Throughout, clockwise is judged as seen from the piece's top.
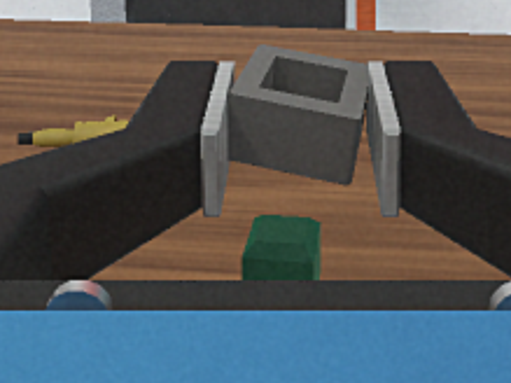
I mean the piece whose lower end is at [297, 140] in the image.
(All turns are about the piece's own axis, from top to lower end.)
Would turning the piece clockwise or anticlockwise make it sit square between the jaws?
anticlockwise

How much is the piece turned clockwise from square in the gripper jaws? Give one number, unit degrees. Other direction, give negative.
10.3
